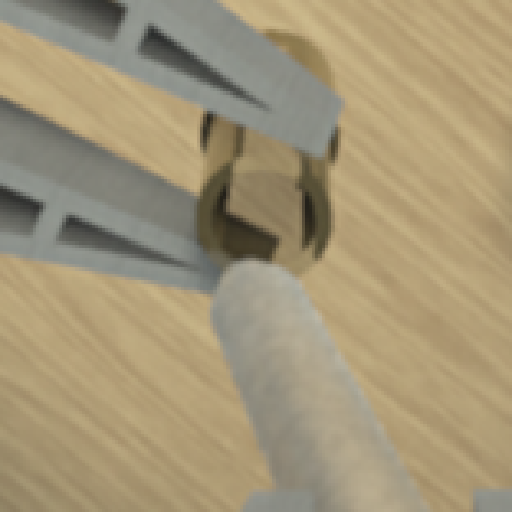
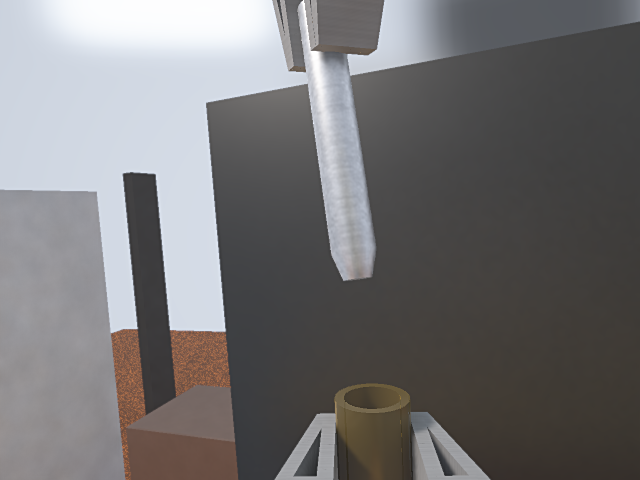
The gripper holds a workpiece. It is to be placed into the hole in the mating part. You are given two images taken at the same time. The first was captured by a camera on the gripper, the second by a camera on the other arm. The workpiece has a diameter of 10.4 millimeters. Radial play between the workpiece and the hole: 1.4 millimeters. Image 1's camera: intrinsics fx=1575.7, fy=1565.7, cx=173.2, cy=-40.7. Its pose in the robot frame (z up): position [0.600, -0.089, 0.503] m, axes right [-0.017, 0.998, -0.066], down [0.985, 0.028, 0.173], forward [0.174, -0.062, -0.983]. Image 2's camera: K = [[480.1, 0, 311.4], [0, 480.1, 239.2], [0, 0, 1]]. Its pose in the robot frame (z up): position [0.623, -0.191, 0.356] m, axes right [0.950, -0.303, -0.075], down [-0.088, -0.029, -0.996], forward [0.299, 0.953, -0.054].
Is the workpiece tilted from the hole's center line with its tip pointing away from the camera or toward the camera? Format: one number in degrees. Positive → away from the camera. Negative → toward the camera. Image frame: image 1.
2
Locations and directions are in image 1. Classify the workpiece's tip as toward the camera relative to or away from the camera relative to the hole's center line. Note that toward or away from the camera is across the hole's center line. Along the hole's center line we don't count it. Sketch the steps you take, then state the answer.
Image 1: tip at (248, 288), hole at (263, 219)
Image 2: tip at (357, 278), hole at (372, 397)
Let g be the gap along the axis, d the offset away from image 1's camera, and s the offset to the right in image 1
s ≈ -1.2 mm
In image 1 it looks 7.5 mm out along the axis: 0.36 g + 0.93 d + 0.01 s = 7.5
In image 2 it looks 25.4 mm out along the axis: 0.93 g + 0.13 d + 0.35 s = 25.4
Solving: g = 28.2 mm, d = -2.8 mm
Final answer: toward
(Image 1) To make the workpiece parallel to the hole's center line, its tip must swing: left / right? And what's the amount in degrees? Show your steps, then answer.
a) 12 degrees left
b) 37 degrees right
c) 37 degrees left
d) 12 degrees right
Tip at (248, 288)
30 mm back along its center line: (309, 415)
If it were straight, that would be at (236, 421)
The difference has a component of 71.8 px right
At about 11.19 px/mm, that's 71.8 / 11.19 = 6.4 mm
Its back end leans asin(6.4 / 30) = 12° that way, so its tip points left
Final answer: d
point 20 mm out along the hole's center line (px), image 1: (259, 282)
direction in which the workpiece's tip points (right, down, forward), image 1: [-0.14, -0.18, 0.97]
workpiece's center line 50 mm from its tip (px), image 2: (327, 72)
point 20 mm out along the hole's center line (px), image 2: (368, 312)
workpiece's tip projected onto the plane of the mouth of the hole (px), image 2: (362, 400)
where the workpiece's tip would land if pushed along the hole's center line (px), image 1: (256, 198)
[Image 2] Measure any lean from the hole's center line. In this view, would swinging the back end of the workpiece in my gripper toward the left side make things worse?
Yes
